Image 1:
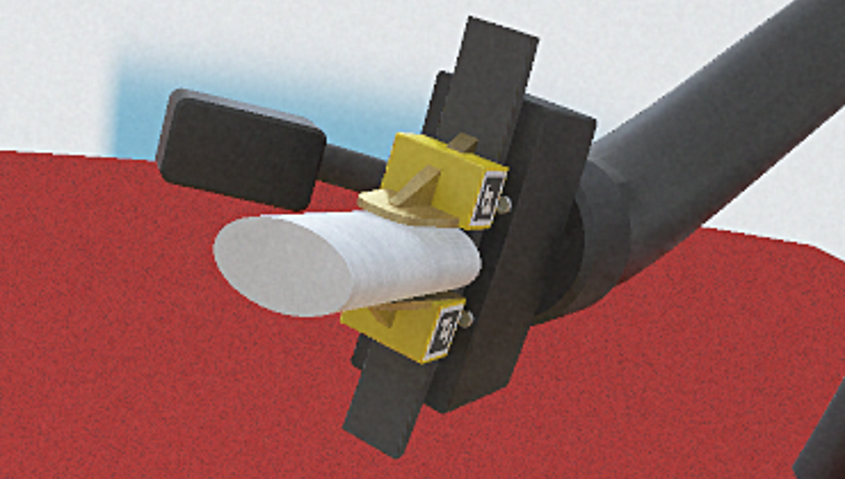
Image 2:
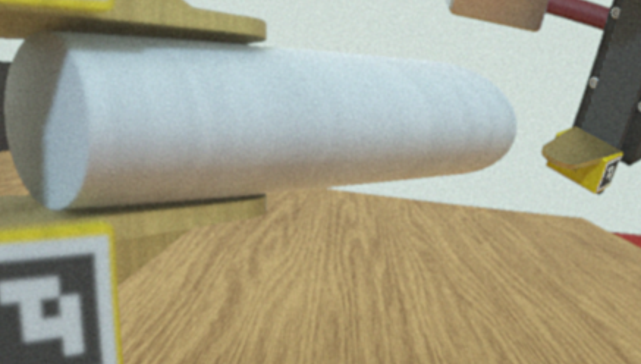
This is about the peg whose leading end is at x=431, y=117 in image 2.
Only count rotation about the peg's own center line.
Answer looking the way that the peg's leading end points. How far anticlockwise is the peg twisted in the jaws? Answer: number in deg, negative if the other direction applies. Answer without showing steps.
-7
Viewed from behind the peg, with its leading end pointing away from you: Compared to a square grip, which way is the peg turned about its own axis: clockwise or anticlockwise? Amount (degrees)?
Clockwise, 7°
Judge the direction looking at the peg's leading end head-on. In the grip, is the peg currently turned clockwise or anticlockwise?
Anticlockwise
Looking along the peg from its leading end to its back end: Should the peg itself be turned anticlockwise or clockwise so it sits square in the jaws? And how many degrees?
Clockwise, 7°
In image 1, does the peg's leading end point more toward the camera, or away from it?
Toward
